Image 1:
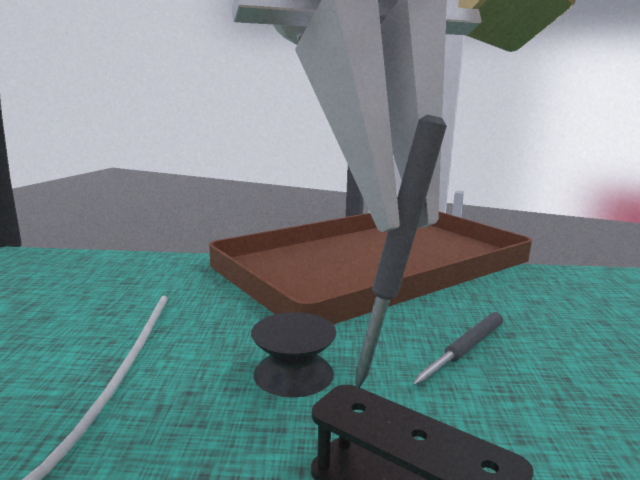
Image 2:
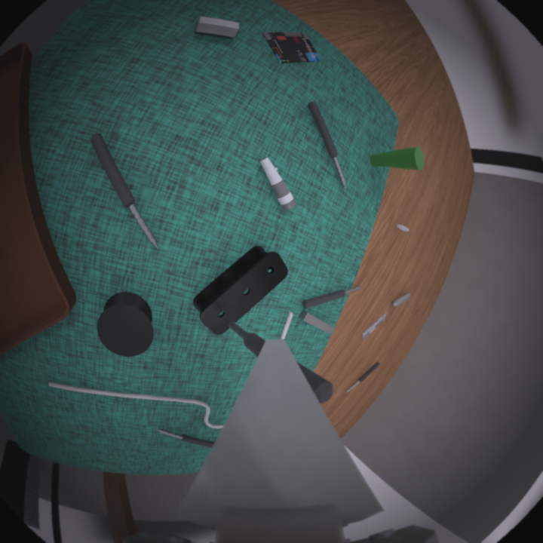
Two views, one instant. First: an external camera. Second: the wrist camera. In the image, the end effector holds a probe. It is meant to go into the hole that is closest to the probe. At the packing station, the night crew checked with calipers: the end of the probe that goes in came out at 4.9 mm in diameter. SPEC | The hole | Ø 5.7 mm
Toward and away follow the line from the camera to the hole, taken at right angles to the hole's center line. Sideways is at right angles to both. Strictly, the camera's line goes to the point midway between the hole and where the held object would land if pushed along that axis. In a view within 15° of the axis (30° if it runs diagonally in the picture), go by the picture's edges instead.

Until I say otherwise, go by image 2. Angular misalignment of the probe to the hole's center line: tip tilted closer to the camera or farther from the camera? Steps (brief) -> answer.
Tip at (228, 321)
50 mm back along its center line: (259, 347)
If it were straight, that would be at (260, 364)
The difference has a component of 12.7 px closer to the camera
At about 1.31 px/mm, that's 12.7 / 1.31 = 9.7 mm
Its tail end leans asin(9.7 / 50) = 11° that way, so its tip points farther from the camera
Final answer: farther

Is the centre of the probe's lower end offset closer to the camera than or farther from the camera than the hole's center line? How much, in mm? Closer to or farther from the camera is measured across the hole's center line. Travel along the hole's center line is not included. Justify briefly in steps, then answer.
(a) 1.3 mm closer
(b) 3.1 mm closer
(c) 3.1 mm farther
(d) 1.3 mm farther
Image 2: tip at (228, 321), hole at (221, 313)
Image 1: tip at (356, 390), hole at (358, 407)
Let g be the gap along the axis, d the offset away from image 2's camera, and s the offset to the right in image 2
s ≈ 1.1 mm
In image 2 it looks 7.7 mm out along the axis: 0.52 g + 0.85 d - 0.01 s = 7.7
In image 1 it looks 6.0 mm out along the axis: 0.8 g - 0.47 d - 0.36 s = 6.0
Solving: g = 9.8 mm, d = 3.1 mm
Final answer: c

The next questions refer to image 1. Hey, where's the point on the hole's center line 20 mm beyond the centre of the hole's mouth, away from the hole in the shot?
(361, 362)

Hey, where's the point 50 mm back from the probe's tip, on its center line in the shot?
(392, 264)

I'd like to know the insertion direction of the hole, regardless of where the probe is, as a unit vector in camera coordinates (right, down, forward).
[-0.02, 0.94, 0.34]

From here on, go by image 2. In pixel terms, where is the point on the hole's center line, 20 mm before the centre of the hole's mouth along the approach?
(230, 326)

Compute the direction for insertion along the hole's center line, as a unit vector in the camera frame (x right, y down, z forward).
[-0.49, -0.27, 0.83]

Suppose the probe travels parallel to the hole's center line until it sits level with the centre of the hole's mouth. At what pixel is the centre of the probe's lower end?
(224, 315)

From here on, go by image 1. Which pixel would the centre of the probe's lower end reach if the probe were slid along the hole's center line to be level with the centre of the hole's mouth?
(355, 412)

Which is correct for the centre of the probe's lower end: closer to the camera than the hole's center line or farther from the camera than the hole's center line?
closer

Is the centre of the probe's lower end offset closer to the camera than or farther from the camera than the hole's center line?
closer
